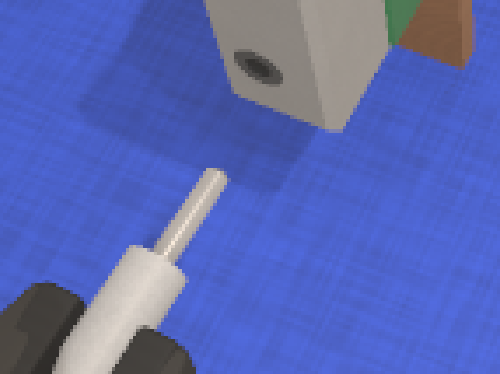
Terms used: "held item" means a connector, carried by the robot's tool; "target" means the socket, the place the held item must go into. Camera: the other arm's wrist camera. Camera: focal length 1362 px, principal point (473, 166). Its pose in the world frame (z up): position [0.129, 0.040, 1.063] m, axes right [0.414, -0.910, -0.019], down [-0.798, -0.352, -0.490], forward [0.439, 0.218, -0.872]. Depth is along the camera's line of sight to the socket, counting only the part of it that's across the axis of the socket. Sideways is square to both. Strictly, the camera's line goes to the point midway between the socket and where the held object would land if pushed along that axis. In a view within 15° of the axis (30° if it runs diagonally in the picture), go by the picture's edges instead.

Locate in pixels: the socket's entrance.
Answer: (258, 68)
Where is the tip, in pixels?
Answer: (219, 172)
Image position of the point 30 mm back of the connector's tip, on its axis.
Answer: (114, 330)
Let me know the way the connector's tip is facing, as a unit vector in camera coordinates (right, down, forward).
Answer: [0.44, -0.79, 0.43]
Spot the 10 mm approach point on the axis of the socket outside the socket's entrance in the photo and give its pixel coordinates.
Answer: (227, 117)
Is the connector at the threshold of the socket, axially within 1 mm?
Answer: no
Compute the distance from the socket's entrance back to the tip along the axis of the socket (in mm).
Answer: 14.9 mm
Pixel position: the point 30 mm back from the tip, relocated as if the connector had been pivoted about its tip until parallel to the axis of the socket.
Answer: (120, 333)
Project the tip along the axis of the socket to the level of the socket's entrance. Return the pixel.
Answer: (264, 99)
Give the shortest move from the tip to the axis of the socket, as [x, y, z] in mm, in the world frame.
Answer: [0.0, -0.6, 9.7]
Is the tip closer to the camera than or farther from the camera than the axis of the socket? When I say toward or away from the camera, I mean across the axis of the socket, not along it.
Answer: farther
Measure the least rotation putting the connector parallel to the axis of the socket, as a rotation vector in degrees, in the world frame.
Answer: [0, 0, 2]
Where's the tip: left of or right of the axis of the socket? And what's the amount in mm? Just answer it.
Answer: right, 3.5 mm
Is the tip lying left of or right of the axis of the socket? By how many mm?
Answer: right, 3.5 mm
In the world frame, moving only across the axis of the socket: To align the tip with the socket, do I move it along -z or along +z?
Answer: +z
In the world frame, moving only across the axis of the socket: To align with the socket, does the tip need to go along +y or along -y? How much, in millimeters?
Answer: -y, 0.6 mm
